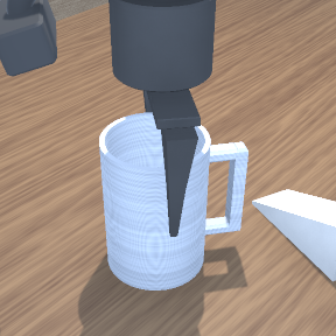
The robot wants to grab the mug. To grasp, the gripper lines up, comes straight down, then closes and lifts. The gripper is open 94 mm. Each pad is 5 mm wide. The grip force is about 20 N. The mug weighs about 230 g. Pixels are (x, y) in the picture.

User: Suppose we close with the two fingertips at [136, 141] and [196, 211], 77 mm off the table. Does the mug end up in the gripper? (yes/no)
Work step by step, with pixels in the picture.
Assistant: Way in: clear.
The fingers overlap it by 27 mm from their tips.
Width at the pads: 72 mm
Once gripped, the pads press on it head-on.
Weight: about 230 g
Center of mass: [164, 207], 1 mm horizontally from the middle of where it's gripped
The pads can hold that.
Answer: yes
